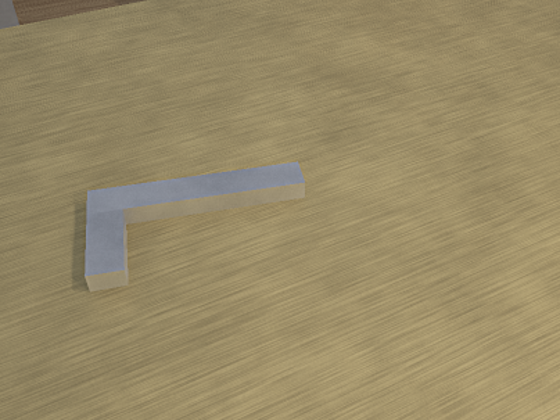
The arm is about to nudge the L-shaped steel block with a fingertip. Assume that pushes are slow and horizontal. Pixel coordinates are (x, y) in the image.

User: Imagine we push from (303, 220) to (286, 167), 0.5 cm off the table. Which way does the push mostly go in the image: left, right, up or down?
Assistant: up

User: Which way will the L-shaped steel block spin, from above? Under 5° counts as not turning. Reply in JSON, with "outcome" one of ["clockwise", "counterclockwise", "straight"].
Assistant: {"outcome": "counterclockwise"}
